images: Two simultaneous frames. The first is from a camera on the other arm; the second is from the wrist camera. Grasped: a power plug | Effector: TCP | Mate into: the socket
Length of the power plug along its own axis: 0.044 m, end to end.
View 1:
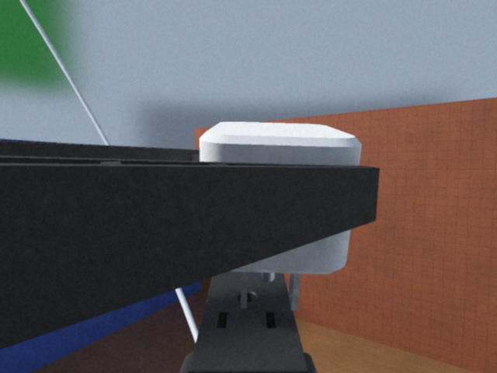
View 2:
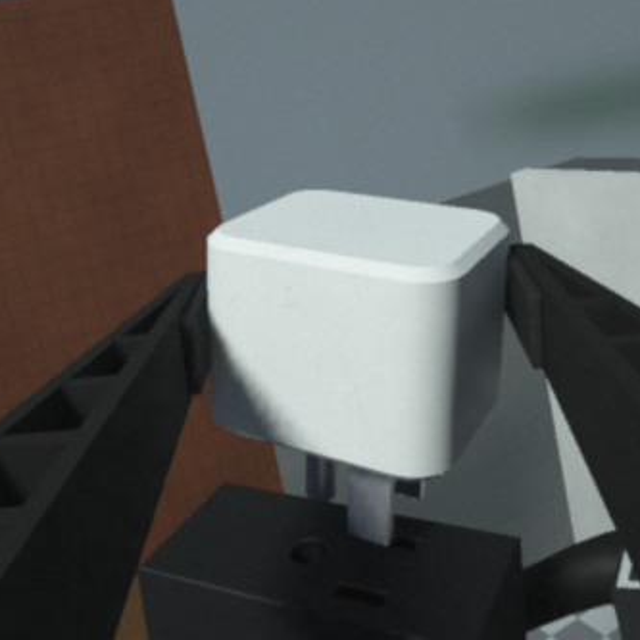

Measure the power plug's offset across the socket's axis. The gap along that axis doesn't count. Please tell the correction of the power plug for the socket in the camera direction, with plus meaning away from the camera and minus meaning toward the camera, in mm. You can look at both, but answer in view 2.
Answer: -5 mm
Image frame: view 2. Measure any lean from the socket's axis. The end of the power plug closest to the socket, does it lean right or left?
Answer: It leans left.
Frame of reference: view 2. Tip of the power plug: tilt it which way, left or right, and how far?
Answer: 6° to the right
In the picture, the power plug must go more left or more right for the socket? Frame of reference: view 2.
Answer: More left
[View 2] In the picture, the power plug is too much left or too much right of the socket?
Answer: Too much right
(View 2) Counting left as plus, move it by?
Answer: 2 mm
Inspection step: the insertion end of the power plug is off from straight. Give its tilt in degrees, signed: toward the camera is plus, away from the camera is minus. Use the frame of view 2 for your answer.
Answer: -2°
